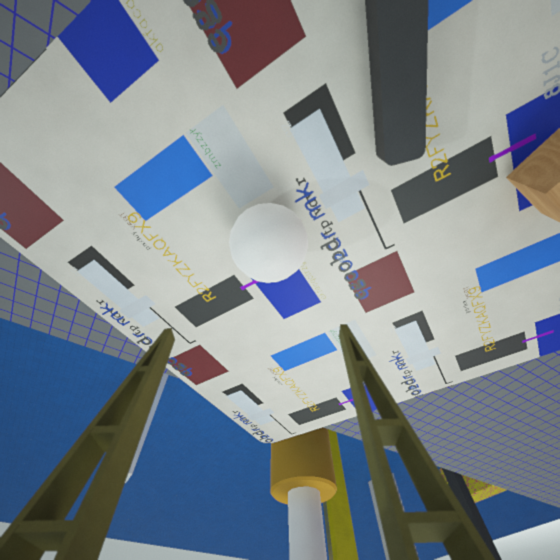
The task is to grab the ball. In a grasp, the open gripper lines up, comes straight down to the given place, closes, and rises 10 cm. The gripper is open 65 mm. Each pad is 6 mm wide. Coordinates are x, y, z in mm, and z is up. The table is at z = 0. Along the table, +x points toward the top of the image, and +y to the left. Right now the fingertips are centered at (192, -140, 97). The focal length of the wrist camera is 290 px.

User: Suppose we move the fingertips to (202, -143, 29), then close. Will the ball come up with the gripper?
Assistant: Yes

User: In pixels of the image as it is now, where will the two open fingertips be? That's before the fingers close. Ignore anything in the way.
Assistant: (210, 235) and (324, 232)

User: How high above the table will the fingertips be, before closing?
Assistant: 29 mm
